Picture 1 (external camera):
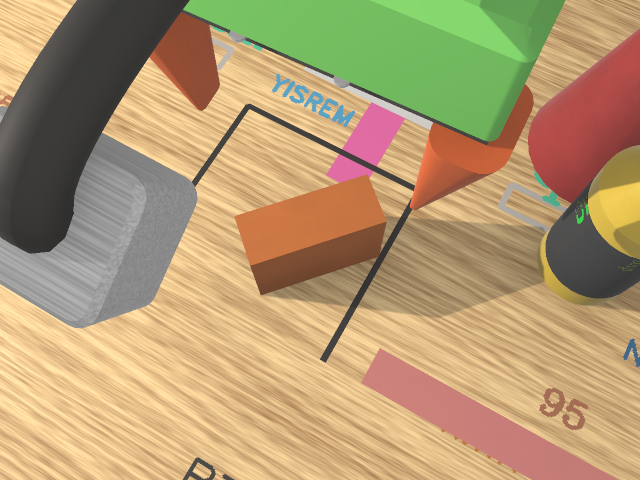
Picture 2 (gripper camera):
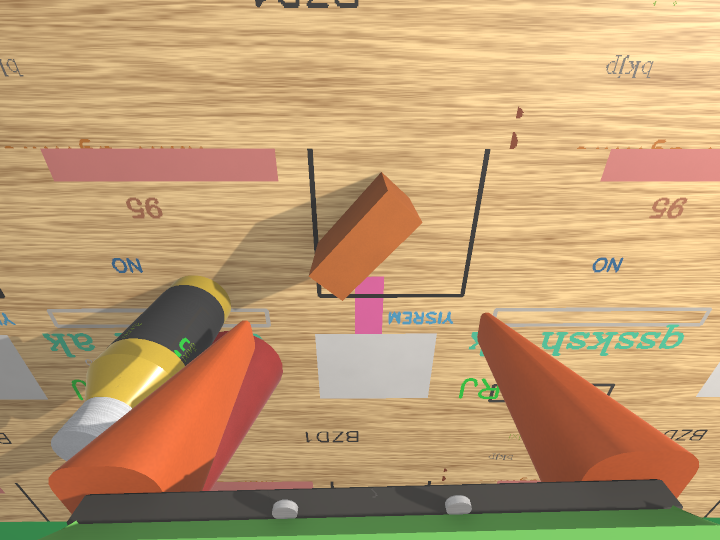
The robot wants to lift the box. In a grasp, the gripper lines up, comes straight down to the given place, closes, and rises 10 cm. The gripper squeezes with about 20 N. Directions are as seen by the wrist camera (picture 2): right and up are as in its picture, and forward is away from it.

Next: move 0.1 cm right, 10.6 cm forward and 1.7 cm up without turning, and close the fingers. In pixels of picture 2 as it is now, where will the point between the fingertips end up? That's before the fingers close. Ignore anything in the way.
(363, 279)

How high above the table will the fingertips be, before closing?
1.8 cm

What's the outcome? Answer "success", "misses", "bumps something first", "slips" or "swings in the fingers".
slips
